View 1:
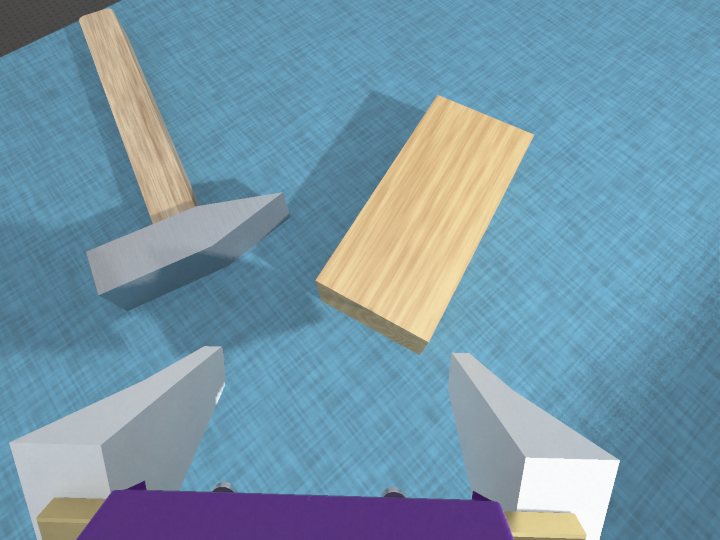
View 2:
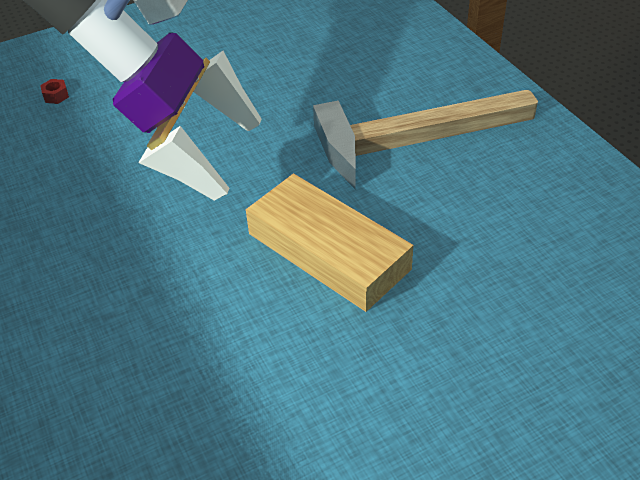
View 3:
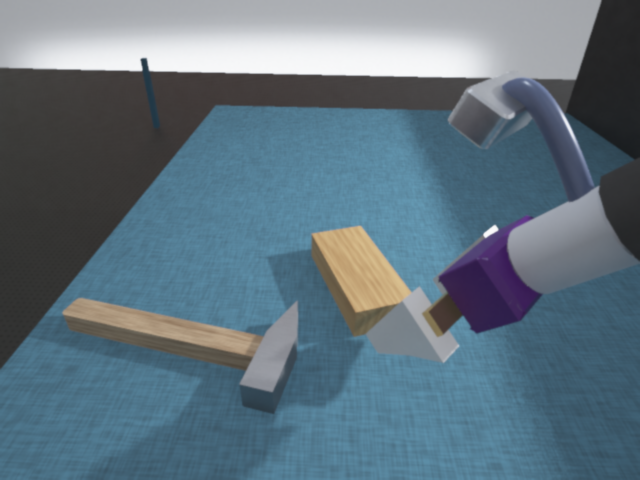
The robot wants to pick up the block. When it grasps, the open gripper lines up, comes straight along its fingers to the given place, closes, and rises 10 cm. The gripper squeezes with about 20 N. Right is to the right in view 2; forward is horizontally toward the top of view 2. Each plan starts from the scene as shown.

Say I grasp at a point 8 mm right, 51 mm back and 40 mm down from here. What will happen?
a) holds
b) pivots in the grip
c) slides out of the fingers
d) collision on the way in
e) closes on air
c

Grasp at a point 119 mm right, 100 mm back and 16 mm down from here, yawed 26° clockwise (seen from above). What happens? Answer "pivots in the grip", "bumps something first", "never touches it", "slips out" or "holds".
never touches it

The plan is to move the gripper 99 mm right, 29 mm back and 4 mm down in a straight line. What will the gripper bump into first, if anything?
Nothing

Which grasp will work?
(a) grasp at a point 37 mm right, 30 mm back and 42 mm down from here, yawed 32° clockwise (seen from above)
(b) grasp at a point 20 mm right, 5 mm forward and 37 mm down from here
(a)

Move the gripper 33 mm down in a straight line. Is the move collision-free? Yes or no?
Yes

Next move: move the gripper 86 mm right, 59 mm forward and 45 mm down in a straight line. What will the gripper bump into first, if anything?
The block

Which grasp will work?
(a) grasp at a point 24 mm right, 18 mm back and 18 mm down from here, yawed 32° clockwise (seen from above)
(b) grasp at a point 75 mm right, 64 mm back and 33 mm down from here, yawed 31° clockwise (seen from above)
(b)

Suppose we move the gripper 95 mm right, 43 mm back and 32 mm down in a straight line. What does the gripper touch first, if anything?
The block

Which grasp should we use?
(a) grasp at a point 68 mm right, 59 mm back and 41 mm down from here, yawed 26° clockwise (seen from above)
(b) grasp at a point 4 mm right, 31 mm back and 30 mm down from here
(a)

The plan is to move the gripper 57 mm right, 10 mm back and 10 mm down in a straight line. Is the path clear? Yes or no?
Yes

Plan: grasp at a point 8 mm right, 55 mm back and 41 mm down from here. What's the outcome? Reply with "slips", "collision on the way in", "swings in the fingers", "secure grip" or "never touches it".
slips

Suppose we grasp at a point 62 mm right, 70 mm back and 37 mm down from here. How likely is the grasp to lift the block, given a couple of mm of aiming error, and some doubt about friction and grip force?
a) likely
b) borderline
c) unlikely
c

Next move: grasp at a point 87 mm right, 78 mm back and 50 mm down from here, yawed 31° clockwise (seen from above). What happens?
A finger hits the table on the way in.
